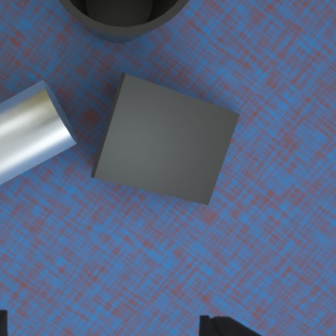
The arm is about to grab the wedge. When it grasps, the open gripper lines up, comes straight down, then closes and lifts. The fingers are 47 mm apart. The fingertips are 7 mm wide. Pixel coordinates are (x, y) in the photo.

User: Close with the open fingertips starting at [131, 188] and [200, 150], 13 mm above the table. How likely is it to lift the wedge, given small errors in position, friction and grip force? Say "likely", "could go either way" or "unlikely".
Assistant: unlikely
